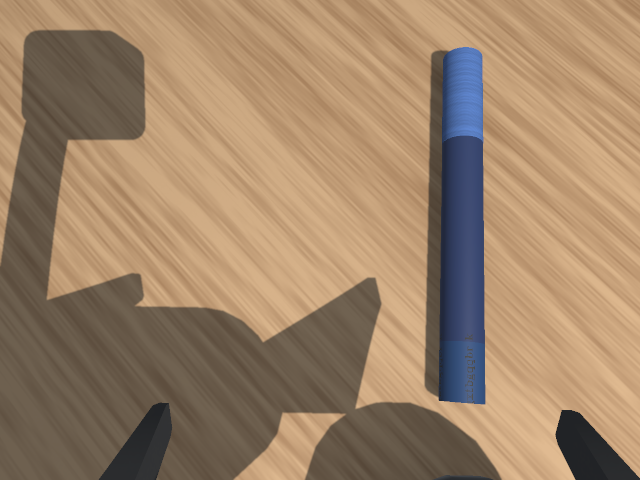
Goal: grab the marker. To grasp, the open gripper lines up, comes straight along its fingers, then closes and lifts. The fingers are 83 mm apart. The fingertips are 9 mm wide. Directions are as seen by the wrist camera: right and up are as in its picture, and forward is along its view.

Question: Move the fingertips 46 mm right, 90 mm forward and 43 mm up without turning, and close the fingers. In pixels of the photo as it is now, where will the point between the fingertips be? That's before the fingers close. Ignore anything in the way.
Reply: [463, 226]

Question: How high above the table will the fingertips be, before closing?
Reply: 8 mm

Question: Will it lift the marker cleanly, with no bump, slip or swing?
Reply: Yes.

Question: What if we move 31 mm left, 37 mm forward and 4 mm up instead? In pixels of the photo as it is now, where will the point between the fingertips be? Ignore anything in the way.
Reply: [243, 361]

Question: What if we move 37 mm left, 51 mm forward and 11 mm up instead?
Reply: [232, 326]

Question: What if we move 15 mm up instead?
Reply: [364, 350]

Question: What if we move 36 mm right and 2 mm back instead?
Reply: [534, 422]
